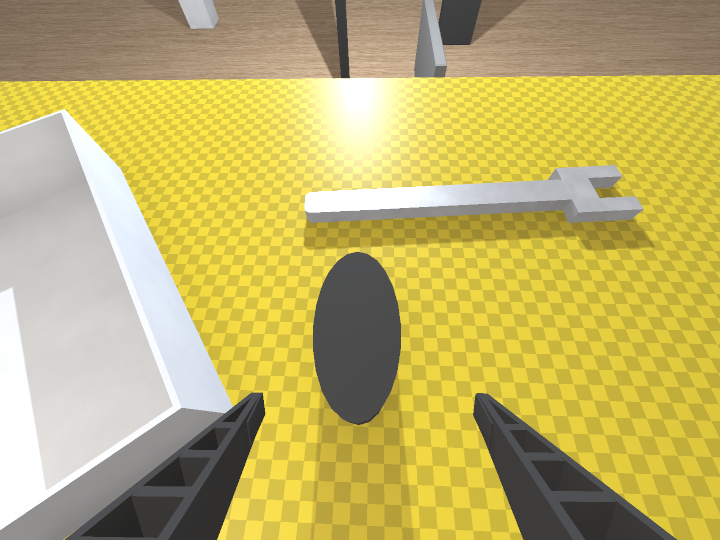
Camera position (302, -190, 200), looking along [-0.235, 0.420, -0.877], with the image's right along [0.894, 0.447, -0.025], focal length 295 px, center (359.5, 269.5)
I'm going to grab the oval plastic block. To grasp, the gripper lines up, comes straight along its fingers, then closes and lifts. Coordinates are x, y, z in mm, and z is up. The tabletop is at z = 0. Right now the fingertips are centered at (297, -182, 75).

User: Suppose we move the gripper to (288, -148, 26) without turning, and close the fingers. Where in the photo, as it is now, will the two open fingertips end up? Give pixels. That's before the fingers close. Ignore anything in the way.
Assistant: (310, 347) and (448, 347)

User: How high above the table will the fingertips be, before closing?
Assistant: 26 mm

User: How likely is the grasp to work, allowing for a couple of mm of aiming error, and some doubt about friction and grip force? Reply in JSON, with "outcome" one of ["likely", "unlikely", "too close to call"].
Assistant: {"outcome": "likely"}
